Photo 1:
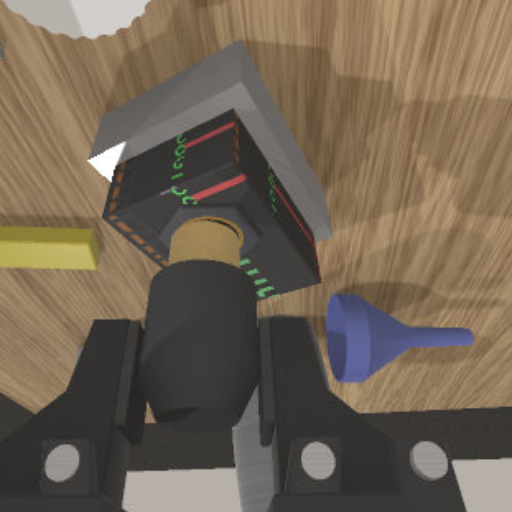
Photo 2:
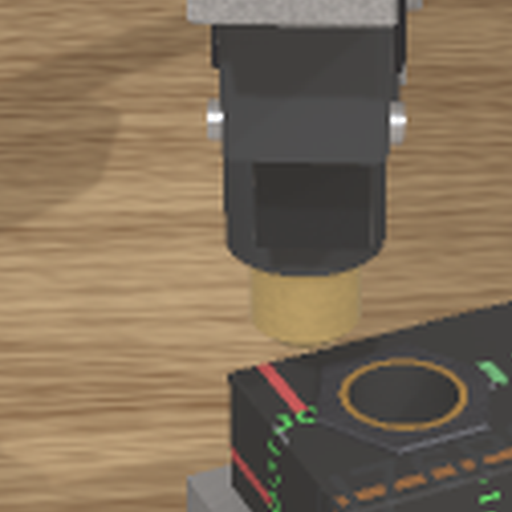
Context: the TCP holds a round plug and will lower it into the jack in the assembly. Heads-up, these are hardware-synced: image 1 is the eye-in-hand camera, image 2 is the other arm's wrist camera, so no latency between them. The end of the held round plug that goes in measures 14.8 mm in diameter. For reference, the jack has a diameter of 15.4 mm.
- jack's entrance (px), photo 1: [209, 239]
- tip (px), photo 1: [205, 236]
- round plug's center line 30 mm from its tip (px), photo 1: [199, 368]
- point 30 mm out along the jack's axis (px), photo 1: [205, 347]
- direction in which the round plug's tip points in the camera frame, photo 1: [0.00, -0.77, 0.63]
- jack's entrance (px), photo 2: [403, 394]
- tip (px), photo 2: [305, 328]
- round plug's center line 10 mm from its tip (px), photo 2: [305, 263]
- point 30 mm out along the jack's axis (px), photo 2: [408, 199]
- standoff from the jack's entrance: 1.01 cm
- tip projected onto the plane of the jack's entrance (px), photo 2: [306, 391]
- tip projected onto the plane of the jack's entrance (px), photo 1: [207, 203]
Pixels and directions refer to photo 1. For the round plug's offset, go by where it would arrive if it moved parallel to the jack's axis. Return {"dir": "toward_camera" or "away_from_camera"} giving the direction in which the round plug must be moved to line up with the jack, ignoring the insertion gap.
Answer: {"dir": "away_from_camera"}
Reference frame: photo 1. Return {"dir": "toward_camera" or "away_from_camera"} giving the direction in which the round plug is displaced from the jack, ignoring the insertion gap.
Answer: {"dir": "toward_camera"}
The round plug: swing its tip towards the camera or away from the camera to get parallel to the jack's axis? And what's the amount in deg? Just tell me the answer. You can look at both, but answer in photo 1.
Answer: 0 degrees
